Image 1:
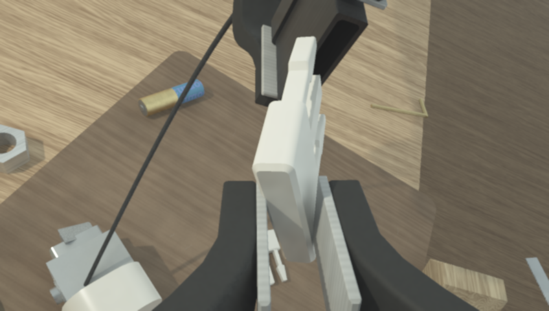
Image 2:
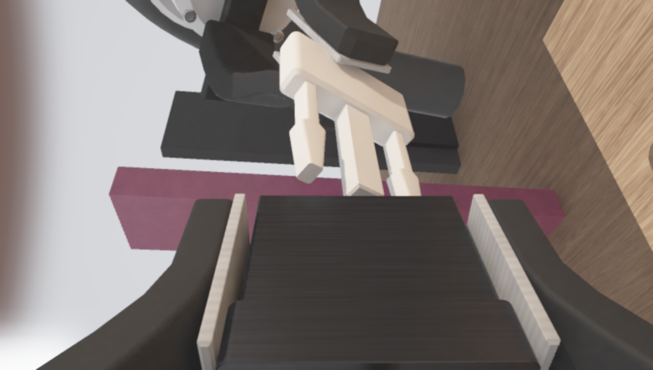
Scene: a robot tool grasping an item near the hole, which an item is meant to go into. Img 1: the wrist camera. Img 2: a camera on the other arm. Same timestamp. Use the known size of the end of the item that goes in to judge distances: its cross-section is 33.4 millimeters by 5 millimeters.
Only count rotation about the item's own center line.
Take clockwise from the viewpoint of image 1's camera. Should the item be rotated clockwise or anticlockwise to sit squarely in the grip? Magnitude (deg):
Clockwise, 12.7°

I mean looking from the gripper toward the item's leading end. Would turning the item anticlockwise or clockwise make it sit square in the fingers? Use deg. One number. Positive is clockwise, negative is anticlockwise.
12.7

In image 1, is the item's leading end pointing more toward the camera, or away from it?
Away
